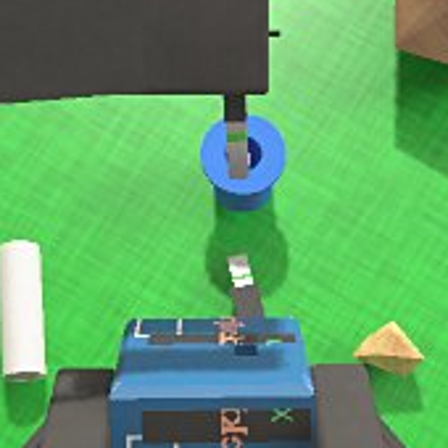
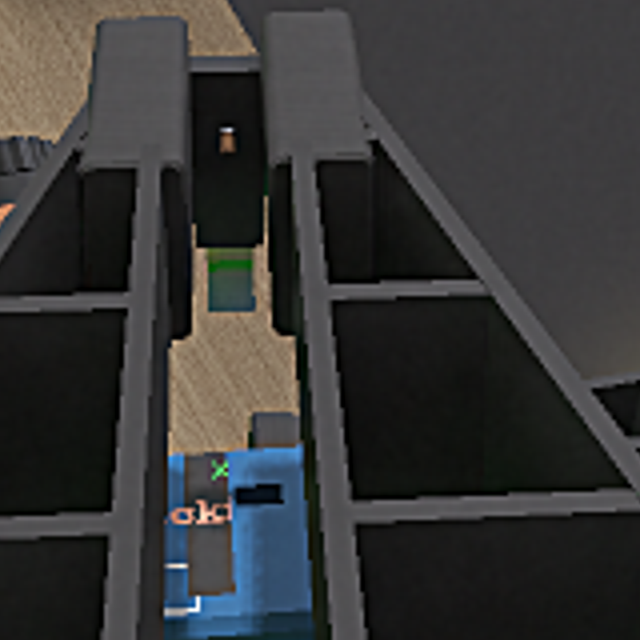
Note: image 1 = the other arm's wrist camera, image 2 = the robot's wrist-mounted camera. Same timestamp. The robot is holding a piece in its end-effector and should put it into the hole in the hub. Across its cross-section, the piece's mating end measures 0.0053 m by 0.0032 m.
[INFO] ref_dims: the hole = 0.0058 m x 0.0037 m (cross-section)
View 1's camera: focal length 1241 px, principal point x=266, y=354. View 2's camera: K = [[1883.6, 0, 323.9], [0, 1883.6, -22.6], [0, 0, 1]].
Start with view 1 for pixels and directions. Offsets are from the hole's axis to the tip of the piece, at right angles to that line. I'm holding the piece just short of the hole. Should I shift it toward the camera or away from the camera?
I should shift it toward the camera.
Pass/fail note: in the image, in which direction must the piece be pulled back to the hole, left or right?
Right
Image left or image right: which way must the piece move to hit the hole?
Image right
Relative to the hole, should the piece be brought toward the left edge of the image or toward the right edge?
It should be brought toward the right edge.
